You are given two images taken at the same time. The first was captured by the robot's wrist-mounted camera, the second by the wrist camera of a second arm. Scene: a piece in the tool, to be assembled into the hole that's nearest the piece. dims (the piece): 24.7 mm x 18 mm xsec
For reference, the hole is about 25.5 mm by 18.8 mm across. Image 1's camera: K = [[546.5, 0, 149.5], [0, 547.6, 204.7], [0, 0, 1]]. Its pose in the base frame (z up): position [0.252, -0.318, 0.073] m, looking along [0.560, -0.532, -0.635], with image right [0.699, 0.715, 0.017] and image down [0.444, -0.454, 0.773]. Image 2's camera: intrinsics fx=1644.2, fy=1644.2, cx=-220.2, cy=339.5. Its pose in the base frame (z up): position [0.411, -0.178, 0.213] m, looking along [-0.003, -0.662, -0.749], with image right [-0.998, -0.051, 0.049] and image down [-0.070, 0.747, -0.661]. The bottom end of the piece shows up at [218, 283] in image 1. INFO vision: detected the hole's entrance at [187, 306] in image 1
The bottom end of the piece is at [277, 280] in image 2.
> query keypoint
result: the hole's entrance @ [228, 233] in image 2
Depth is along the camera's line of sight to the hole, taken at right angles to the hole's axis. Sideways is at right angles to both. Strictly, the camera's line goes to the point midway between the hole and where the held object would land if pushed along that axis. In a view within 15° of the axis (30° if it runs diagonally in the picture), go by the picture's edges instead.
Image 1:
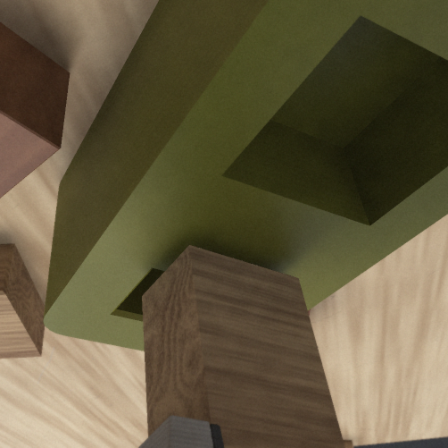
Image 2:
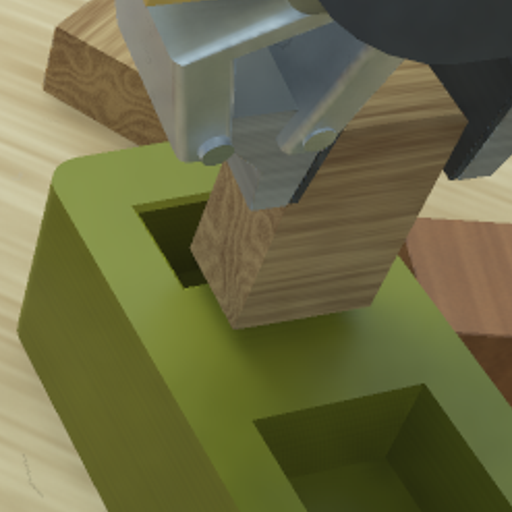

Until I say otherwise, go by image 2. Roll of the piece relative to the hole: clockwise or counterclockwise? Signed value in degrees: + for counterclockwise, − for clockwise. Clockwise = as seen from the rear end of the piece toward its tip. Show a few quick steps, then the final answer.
Across its tip, its midline runs from [214, 291] to [338, 270]
Matched to the hole, that would run from [215, 293] to [337, 268]
So it's rolled about 2° clockwise
Answer: -2
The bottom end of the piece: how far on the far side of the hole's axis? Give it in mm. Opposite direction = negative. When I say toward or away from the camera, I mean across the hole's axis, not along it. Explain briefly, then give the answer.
Image 2: tip at [277, 280], hole at [228, 233]
Image 1: tip at [218, 283], hole at [187, 306]
Let g be the gap along the axis, d the offset away from image 2's camera, and s the offset to the right in image 2
s ≈ 10.4 mm
In image 2 it looks -5.0 mm out along the axis: 0.74 g + 0.67 d - 0.02 s = -5.0
In image 1 it looks 6.5 mm across the axis (right is positive): -0.95 d - 0.3 s = 6.5
Solving: g = 2.7 mm, d = -10.1 mm
Answer: -10.1
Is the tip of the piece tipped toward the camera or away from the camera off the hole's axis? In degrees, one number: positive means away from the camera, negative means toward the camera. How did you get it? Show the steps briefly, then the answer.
If it were straight, the piece would be seen about 47° from end-on
It's seen about 45° from end-on
Its rear end leans 47 - 45 = 2° toward the camera, so its tip points away from the camera
Answer: 2
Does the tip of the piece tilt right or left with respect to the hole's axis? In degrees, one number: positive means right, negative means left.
-2
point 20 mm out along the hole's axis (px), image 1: [193, 397]
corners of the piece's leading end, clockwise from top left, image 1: [190, 245], [290, 275], [242, 315], [148, 290]
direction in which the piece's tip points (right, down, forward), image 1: [-0.05, -0.74, 0.67]
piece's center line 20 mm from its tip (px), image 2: [314, 198]
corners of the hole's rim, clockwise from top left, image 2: [139, 208], [268, 185], [319, 258], [185, 284]
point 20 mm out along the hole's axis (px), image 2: [259, 147]
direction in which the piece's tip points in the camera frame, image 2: [-0.06, 0.62, 0.78]
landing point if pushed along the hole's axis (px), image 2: [273, 291]
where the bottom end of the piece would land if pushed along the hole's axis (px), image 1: [217, 272]
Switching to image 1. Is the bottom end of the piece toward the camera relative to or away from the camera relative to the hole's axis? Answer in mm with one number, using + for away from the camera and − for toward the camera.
-12.7
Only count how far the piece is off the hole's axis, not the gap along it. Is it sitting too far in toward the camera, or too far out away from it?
Too far in toward the camera
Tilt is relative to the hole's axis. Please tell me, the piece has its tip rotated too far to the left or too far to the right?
Too far to the left.
